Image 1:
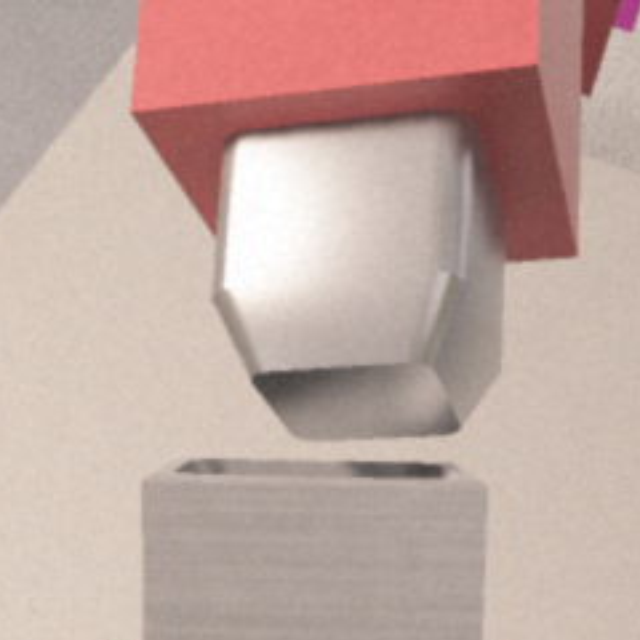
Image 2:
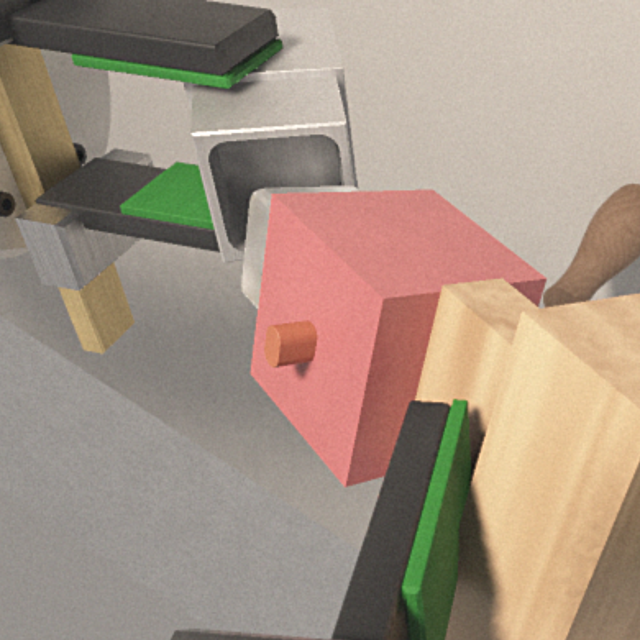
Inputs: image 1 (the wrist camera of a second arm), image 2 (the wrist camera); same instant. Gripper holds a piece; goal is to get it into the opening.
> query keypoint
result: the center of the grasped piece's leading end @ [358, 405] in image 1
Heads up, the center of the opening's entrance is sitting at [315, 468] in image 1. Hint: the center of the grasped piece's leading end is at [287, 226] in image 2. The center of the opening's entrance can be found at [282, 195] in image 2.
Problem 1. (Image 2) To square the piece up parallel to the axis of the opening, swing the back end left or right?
left

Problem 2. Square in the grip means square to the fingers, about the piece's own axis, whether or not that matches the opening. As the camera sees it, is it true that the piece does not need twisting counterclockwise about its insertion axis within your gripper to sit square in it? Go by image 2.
No

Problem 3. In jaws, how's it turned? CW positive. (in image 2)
+19°

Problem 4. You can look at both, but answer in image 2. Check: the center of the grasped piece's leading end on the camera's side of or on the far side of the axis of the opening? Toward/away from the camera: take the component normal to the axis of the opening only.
far side

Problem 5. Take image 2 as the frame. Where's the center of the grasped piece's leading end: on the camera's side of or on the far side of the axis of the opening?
far side

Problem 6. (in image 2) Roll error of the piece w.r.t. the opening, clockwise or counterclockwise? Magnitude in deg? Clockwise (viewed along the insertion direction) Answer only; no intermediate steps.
clockwise, 17°

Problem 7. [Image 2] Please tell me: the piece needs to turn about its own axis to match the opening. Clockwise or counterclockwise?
counterclockwise

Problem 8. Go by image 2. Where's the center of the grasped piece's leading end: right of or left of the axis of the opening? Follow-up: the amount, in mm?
right, 0.2 mm

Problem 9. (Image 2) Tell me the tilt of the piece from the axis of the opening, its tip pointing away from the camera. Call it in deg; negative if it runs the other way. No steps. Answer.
-1

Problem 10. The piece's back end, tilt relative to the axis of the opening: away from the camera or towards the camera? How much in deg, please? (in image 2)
away, 1°
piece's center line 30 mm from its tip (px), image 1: [377, 65]
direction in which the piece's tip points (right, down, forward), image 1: [-0.06, 0.97, -0.23]
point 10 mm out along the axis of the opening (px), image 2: [286, 225]
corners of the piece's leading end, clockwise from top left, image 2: [251, 188], [330, 187], [319, 260], [242, 267]
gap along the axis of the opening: 4.9 mm
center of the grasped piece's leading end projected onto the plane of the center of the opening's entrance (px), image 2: [285, 212]
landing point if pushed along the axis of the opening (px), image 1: [357, 468]
